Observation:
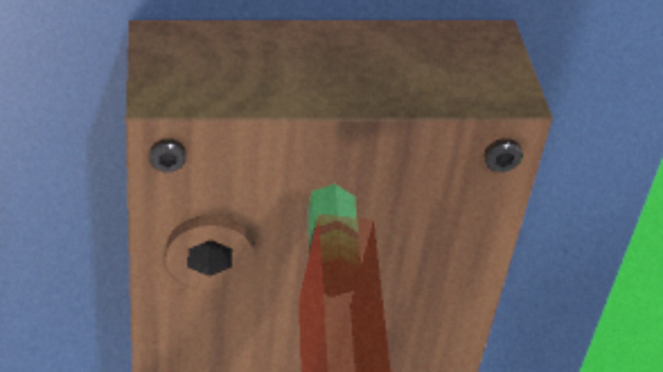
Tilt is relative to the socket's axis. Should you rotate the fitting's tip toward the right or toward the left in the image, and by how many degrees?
Toward the left, 3°
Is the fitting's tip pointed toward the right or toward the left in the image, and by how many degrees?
Toward the right, 3°
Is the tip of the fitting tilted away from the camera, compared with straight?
Yes
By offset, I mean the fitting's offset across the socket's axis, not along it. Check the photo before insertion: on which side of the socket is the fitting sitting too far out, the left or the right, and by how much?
The right, 17 mm
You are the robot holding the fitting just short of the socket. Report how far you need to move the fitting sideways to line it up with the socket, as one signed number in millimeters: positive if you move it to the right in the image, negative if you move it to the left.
-17 mm
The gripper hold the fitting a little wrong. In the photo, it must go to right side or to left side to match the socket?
Left side
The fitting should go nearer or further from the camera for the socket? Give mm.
Further, 15 mm.
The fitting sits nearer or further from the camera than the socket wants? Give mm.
Nearer, 15 mm.
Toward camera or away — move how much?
15 mm away from the camera.
